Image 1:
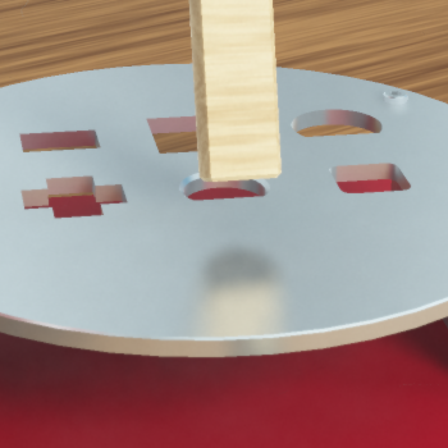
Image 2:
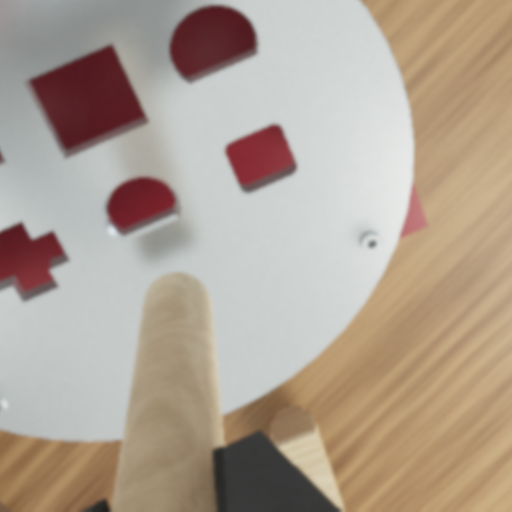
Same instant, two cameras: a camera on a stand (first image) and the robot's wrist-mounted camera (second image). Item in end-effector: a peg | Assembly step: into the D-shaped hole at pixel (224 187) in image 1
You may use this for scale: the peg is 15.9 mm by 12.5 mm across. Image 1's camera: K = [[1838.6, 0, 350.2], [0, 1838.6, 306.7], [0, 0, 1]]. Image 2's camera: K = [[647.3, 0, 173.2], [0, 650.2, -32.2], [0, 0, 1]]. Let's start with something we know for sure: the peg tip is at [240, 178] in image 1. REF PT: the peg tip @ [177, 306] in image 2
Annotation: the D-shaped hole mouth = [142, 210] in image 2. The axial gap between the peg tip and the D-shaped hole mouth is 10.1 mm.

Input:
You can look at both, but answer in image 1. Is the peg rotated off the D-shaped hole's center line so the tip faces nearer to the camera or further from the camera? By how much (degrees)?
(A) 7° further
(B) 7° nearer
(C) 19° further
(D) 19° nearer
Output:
D
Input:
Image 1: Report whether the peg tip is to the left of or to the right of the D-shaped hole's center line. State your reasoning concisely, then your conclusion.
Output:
Tip at [240, 178], D-shaped hole at [224, 187]
Gap along the axis ≈ 10.1 mm
Pushed straight in, it lands at [240, 226]
Its miss has a component of 15.8 px to the right
Scale that way ≈ 5.0 px/mm
Offset = 15.8 / 5.0 = 3.2 mm
So: right
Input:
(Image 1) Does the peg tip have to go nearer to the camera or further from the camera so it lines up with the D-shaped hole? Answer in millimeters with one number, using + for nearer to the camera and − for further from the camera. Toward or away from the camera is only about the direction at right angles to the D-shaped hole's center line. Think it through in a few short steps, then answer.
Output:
Image 1: tip at [240, 178], D-shaped hole at [224, 187]
Image 2: tip at [177, 306], D-shaped hole at [142, 210]
Let g be the gap along the axis, d the offset away from image 1's camera, and s the offset to the right in image 1
s ≈ 3.2 mm
In image 1 it looks 1.6 mm out along the axis: 0.92 g + 0.39 d = 1.6
In image 2 it looks 21.4 mm out along the axis: 0.57 g - 0.81 d - 0.11 s = 21.4
Solving: g = 10.1 mm, d = -19.7 mm
So: -19.7
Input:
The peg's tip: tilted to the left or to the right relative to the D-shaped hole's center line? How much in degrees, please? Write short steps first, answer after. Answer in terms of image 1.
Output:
Tip at [240, 178]
30 mm back along its center line: [231, 21]
If it were straight, that would be at [241, 29]
The difference has a component of 9.2 px to the left
At about 5.32 px/mm, that's 9.2 / 5.32 = 1.7 mm
Its back end leans asin(1.7 / 30) = 3° that way, so its tip points to the right
So: right, 3°
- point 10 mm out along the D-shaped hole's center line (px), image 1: [224, 141]
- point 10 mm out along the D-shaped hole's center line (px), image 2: [144, 238]
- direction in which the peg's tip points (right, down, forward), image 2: [0.02, 0.07, 1.00]
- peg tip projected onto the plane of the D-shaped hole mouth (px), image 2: [172, 275]
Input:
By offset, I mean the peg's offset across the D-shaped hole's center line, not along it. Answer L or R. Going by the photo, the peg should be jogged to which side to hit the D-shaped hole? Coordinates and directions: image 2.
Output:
L
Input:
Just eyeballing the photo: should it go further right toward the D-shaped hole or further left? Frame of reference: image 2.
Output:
It should go further left.
